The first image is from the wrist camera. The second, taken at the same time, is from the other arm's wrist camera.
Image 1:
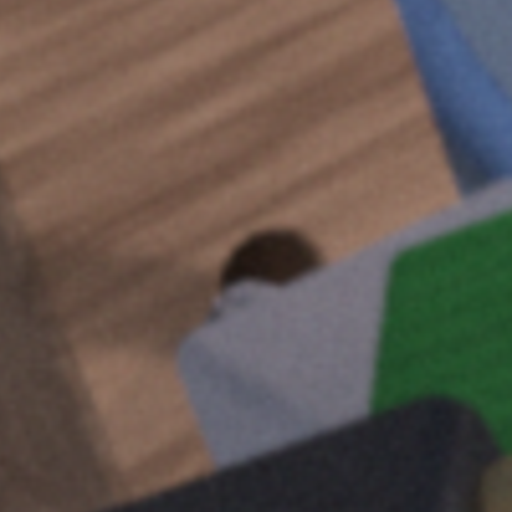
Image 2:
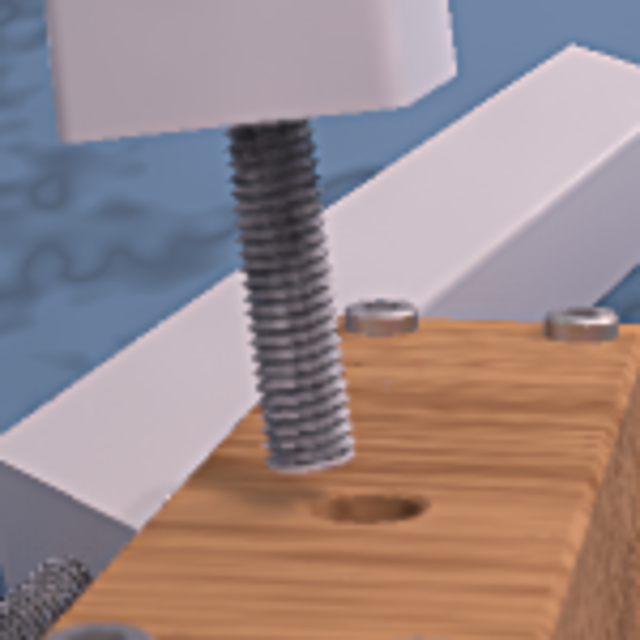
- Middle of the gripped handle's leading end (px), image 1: (247, 329)
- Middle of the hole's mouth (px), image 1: (274, 290)
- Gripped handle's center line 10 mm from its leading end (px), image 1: (315, 371)
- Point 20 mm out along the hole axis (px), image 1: (452, 359)
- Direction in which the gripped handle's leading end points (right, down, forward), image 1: [-0.49, -0.30, 0.82]
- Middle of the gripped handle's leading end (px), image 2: (311, 461)
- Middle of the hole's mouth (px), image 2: (367, 505)
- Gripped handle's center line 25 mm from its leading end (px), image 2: (262, 76)
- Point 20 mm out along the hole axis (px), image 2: (365, 199)
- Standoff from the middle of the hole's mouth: 2.8 mm
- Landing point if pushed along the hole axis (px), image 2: (312, 503)
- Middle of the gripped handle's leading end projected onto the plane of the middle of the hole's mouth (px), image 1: (224, 319)
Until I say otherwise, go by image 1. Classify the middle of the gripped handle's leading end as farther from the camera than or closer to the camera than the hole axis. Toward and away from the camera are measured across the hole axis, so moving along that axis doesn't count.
Closer
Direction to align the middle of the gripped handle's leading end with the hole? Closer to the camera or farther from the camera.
Farther
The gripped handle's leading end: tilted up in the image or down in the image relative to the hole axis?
Up
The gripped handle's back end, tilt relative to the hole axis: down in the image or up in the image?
Down
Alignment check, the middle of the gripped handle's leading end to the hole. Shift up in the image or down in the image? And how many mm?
Up, 2.7 mm
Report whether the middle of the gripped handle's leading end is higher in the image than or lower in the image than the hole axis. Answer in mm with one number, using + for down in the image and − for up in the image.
+2.7
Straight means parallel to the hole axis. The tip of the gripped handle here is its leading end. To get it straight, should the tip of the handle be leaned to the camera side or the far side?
Lean it 5° to the camera side.
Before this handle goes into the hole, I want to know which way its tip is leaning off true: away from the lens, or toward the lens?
Away from the lens
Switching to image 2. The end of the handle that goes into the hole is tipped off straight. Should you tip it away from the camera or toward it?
away
